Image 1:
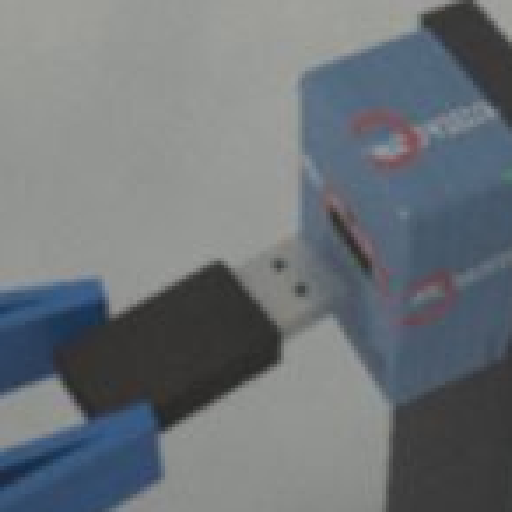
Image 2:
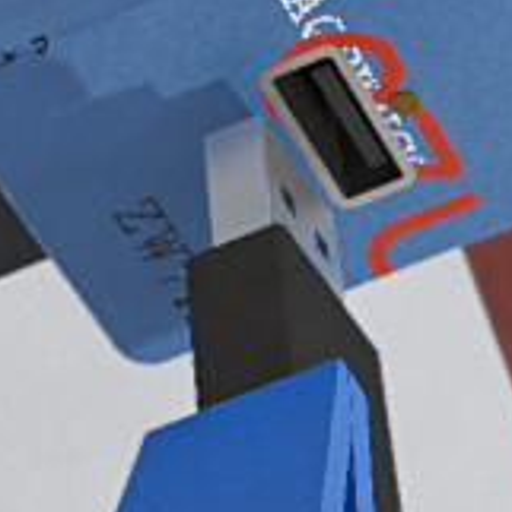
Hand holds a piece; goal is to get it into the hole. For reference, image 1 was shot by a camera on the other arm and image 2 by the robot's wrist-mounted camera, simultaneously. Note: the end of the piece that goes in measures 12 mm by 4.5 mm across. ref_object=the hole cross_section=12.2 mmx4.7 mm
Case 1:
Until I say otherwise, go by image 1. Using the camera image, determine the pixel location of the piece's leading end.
x=322, y=268
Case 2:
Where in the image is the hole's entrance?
x=350, y=241
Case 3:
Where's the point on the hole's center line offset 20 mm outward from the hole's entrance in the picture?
x=219, y=295
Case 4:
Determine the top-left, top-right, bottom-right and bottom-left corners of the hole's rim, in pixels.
x=330, y=200, x=372, y=262, x=371, y=283, x=330, y=222
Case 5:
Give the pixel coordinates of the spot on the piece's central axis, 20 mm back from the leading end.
x=203, y=337
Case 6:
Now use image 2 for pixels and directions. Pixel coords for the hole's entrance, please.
x=338, y=128
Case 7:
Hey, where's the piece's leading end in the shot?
x=268, y=176
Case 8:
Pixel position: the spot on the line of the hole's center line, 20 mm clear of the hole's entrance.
x=348, y=313
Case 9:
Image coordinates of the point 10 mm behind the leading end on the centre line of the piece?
x=280, y=281
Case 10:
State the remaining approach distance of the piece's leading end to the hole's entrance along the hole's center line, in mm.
3.8 mm
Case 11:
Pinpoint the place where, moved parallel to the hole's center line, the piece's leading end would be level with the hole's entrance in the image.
x=268, y=143
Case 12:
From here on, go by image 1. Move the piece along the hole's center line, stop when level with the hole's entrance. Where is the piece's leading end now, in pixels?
x=346, y=258
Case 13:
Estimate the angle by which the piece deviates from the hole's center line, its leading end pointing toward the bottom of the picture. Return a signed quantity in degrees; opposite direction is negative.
-7
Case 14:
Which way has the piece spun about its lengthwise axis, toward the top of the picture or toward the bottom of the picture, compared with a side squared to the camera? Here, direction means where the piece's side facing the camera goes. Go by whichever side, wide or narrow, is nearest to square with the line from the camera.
Up
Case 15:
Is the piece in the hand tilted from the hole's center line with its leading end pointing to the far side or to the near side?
Far side
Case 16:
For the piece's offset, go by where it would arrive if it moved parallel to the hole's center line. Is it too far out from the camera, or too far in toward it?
Too far out from the camera, 4.7 mm.
